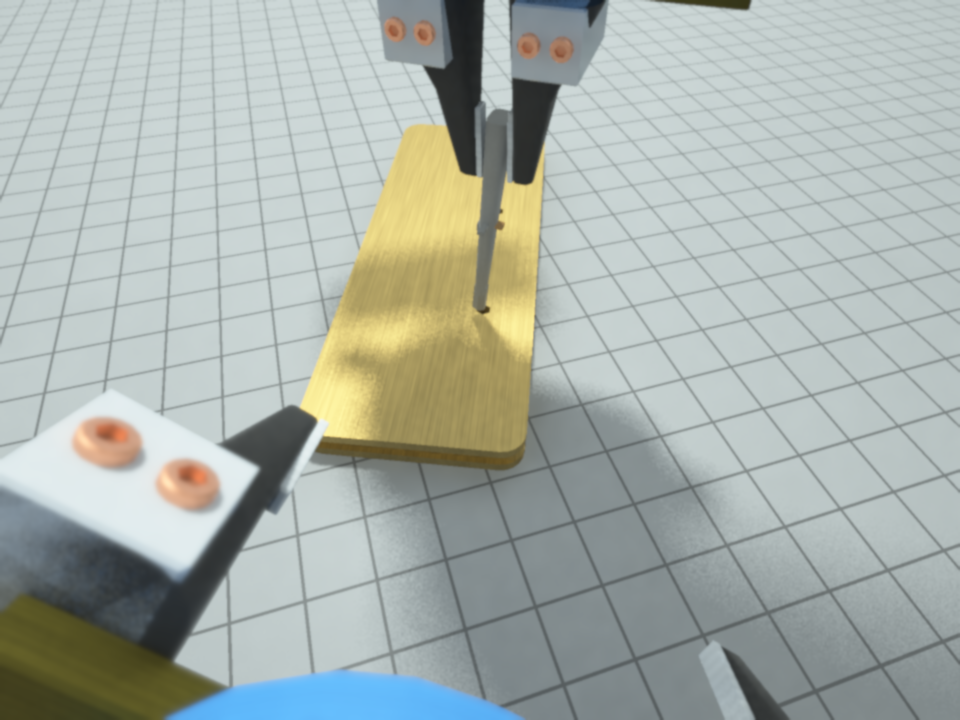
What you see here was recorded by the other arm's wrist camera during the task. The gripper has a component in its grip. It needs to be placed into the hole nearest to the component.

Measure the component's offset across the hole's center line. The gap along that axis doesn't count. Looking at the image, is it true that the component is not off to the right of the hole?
Yes
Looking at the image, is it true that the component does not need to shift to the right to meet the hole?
No
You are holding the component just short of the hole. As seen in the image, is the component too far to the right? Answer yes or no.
No
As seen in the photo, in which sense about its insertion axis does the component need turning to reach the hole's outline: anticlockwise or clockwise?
anticlockwise
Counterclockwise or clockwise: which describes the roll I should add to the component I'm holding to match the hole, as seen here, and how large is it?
Counterclockwise, 14°.
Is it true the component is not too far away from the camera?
Yes
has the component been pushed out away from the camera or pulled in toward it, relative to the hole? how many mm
pulled in toward the camera, 3.5 mm
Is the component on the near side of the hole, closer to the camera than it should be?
Yes
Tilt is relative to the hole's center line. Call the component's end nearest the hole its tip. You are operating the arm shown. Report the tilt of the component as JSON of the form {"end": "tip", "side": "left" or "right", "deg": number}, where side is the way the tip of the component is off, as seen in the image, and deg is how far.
{"end": "tip", "side": "left", "deg": 5}
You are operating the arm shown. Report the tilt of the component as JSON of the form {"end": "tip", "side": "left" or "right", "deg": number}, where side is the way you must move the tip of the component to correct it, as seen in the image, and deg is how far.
{"end": "tip", "side": "right", "deg": 5}
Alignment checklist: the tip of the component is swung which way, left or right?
left
